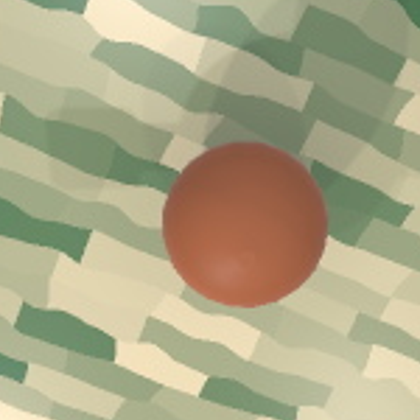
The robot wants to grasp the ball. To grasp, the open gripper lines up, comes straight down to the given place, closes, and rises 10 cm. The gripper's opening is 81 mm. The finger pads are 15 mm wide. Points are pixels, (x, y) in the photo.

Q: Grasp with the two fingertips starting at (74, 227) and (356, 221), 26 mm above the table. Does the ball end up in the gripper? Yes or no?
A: Yes
